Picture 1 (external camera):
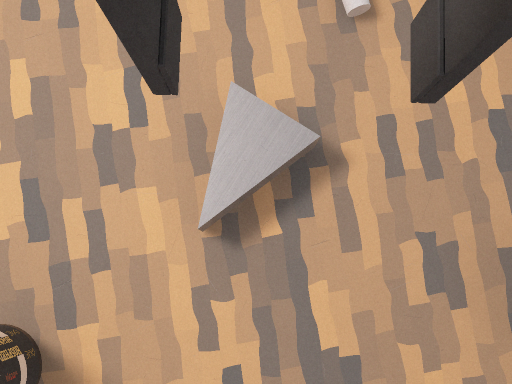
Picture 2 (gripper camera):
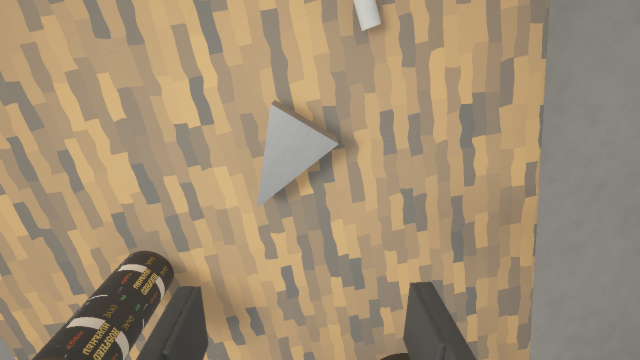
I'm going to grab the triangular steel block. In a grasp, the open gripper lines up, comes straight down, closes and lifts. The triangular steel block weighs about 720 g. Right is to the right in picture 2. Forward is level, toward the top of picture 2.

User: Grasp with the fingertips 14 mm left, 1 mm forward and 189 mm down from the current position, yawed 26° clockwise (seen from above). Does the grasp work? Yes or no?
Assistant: Yes
